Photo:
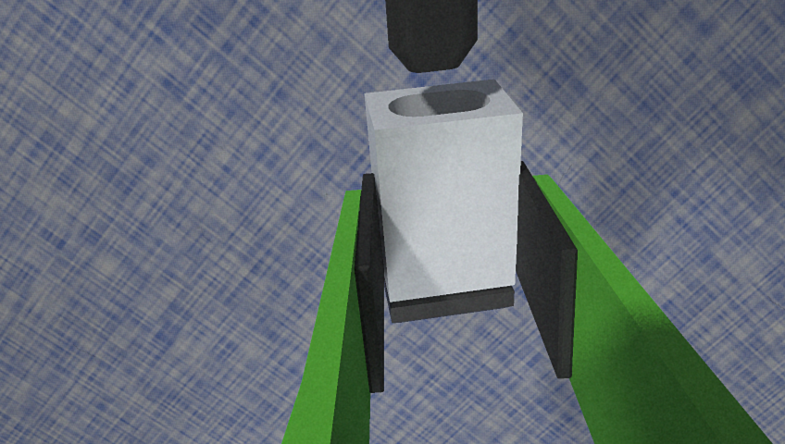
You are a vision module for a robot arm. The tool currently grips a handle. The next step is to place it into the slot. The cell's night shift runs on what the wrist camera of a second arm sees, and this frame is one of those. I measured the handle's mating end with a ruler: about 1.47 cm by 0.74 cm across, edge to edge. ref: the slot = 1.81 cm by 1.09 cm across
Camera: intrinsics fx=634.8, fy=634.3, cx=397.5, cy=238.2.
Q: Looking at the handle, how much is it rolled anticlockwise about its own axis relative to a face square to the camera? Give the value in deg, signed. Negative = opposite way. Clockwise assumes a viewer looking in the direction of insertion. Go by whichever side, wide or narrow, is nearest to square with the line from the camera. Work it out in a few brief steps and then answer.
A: Across its leading end, its midline runs from (407, 70) to (459, 64)
Square to the camera, that would run from (407, 68) to (460, 65)
So it's rolled about 12° anticlockwise
Answer: 12
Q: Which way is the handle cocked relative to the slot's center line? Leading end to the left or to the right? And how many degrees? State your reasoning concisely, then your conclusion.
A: Leading end at (433, 67)
10 mm back along its center line: (431, 4)
If it were straight, that would be at (431, 4)
The difference has a component of 0.0 px to the right
At about 6.34 px/mm, that's 0.0 / 6.34 = 0.0 mm
Its tail end leans asin(0.0 / 10) = 0° that way
Answer: 0°
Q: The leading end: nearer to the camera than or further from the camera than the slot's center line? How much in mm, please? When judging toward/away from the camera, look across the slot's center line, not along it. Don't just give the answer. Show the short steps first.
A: Leading end at (433, 67), slot at (439, 102)
Gap along the axis ≈ 7.5 mm
Pushed straight in, it lands at (435, 109)
Its miss has a component of 6.8 px nearer to the camera
Scale that way ≈ 2.12 px/mm
Offset = 6.8 / 2.12 = 3.2 mm
Answer: 3.2 mm nearer
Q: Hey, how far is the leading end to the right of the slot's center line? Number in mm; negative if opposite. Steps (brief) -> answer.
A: Leading end at (433, 67), slot at (439, 102)
Gap along the axis ≈ 7.5 mm
Pushed straight in, it lands at (435, 109)
Its miss has a component of 4.2 px to the left
Scale that way ≈ 5.73 px/mm
Offset = 4.2 / 5.73 = 0.7 mm
Answer: -0.7
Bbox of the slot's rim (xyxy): [388, 89, 489, 116]
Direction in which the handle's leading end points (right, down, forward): [0.06, 0.84, 0.54]
